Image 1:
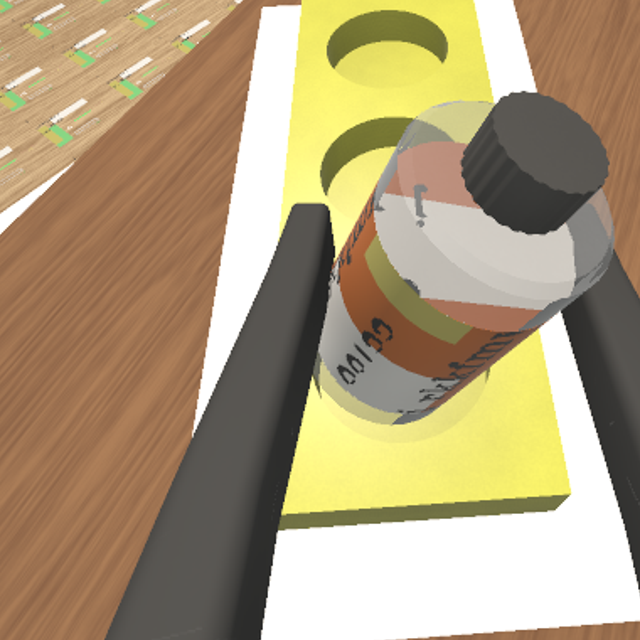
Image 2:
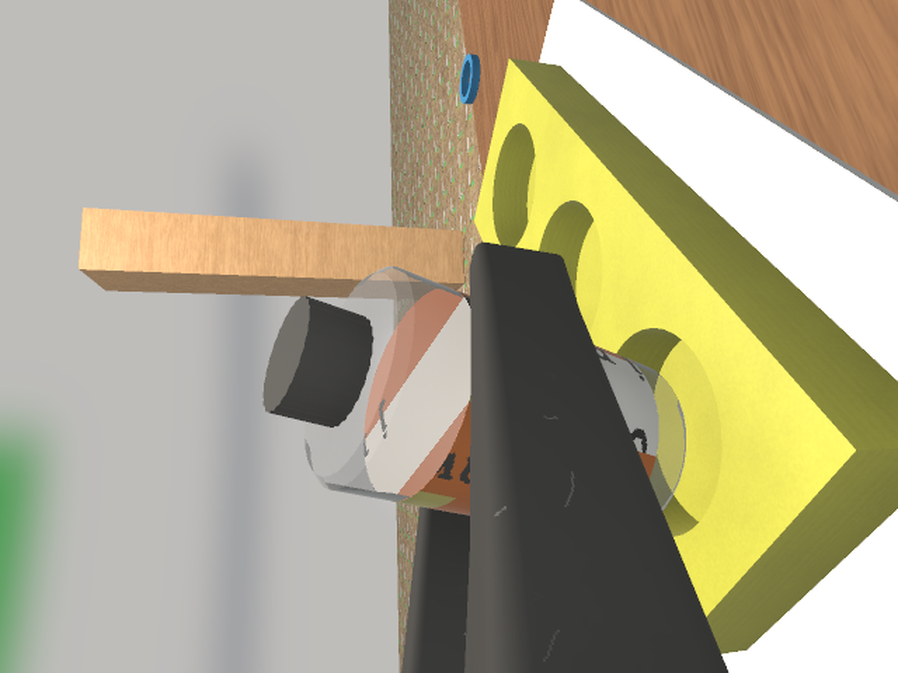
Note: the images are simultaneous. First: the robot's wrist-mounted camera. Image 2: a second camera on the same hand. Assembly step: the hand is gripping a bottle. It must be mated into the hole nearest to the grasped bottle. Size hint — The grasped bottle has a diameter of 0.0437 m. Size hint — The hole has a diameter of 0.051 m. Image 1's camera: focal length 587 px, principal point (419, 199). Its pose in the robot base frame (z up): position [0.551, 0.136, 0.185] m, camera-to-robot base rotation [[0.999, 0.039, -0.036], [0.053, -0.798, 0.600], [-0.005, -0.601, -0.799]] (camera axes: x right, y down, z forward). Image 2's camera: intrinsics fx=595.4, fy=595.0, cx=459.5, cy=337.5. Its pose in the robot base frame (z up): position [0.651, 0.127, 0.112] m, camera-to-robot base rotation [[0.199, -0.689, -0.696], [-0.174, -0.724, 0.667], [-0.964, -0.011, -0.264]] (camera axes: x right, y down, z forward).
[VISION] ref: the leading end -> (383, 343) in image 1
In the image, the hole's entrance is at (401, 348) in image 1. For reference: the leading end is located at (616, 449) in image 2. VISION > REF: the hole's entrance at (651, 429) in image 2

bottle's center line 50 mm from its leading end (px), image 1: (462, 248)
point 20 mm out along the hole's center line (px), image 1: (398, 317)
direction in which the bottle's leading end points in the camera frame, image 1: [-0.37, 0.57, 0.73]
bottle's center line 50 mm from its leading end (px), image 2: (447, 400)
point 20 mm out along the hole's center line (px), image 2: (578, 432)
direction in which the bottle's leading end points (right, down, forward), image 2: [0.83, 0.29, 0.48]
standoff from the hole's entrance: 9 mm
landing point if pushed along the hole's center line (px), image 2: (647, 447)
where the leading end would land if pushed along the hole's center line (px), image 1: (385, 356)
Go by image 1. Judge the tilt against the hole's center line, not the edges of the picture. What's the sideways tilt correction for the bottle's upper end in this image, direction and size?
Left, 22°
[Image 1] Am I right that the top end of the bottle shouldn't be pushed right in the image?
Yes
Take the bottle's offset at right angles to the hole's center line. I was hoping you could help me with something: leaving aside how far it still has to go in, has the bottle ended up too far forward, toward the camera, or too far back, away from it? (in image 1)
forward
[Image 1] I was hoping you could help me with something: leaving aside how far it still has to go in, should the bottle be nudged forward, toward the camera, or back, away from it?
back
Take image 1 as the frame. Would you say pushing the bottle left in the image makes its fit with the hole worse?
Yes
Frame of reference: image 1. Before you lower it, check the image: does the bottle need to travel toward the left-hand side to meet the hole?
No
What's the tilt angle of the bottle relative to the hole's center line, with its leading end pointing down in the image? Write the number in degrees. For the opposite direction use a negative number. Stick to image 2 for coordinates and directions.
13
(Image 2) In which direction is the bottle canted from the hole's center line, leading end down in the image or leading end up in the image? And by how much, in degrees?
down, 13°
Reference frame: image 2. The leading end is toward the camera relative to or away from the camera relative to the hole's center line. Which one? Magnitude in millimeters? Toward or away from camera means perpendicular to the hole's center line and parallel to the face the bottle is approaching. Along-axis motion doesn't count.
away, 2 mm
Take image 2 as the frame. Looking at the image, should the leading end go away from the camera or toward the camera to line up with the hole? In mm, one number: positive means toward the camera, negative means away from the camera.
2
